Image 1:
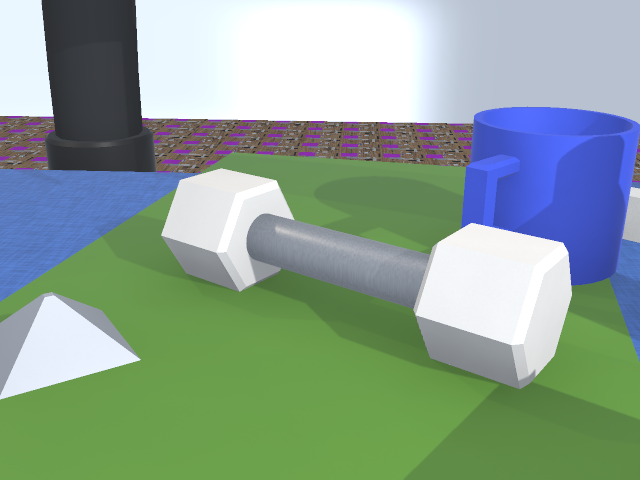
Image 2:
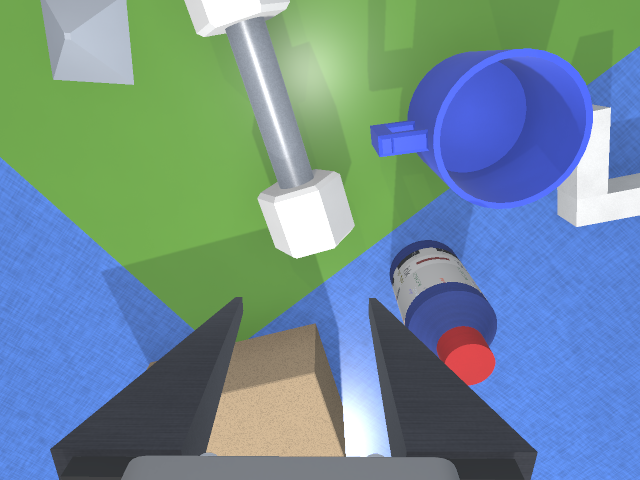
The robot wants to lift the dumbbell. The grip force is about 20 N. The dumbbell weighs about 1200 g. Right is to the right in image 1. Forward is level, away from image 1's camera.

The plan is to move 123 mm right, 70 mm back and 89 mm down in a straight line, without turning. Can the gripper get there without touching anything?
Yes.
